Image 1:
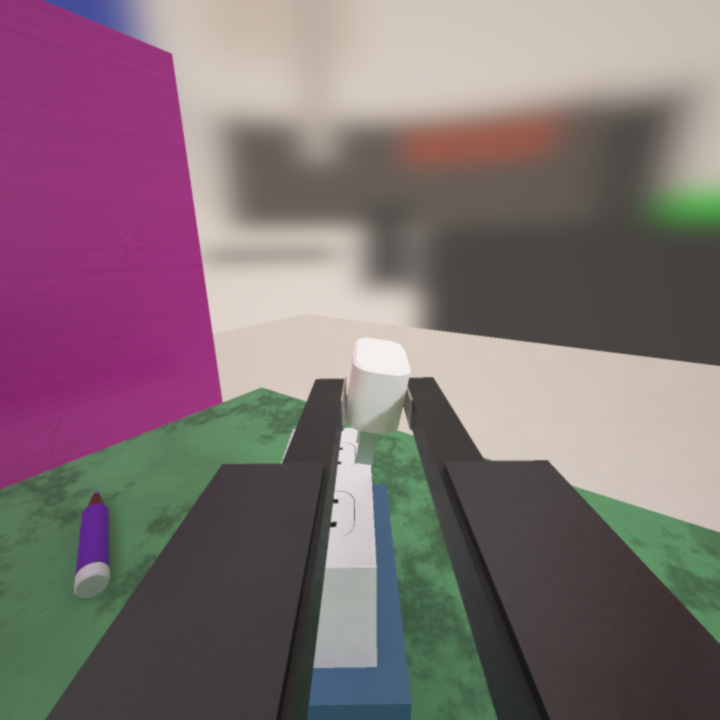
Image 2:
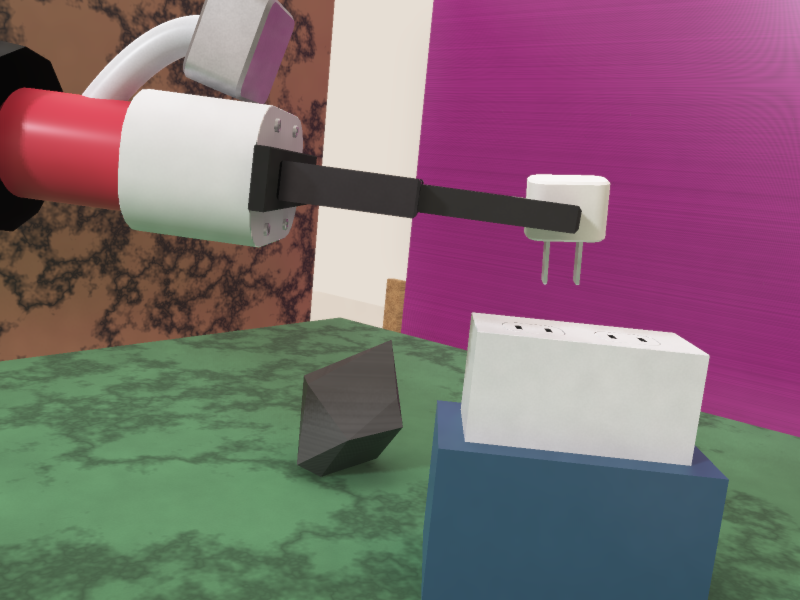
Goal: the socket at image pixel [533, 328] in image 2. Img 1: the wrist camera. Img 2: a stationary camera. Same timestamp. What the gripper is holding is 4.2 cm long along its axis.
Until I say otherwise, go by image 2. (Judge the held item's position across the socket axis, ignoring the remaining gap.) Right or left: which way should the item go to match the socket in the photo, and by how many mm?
Left, 8.3 mm

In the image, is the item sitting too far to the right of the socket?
Yes

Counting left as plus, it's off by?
-8.3 mm

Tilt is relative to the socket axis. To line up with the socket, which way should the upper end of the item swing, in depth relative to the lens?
Away from the lens

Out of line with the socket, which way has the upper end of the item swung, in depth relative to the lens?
Toward the lens

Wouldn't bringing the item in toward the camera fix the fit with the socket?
No

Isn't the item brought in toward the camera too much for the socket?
Yes

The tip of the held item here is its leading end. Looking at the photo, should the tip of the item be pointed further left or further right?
It should be pointed further left.

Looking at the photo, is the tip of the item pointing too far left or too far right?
It's pointing too far right.

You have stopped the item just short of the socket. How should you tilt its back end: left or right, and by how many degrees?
Right, 3°
